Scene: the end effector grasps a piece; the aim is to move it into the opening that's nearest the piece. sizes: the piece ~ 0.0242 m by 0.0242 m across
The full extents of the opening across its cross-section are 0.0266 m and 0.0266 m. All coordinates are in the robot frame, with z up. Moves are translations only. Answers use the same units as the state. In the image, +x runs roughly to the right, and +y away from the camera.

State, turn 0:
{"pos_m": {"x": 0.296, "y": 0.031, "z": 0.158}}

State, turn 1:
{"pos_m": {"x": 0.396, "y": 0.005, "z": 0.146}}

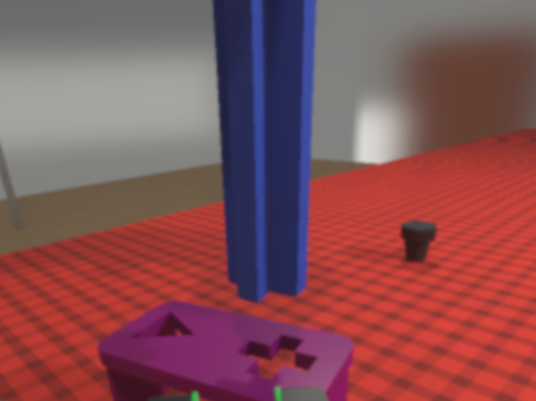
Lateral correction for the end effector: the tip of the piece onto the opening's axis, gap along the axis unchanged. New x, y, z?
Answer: {"x": 0.398, "y": 0.003, "z": 0.146}
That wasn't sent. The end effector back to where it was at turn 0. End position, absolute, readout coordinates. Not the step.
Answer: {"x": 0.296, "y": 0.031, "z": 0.158}
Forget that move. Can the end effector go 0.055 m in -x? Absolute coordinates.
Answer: {"x": 0.341, "y": 0.005, "z": 0.146}
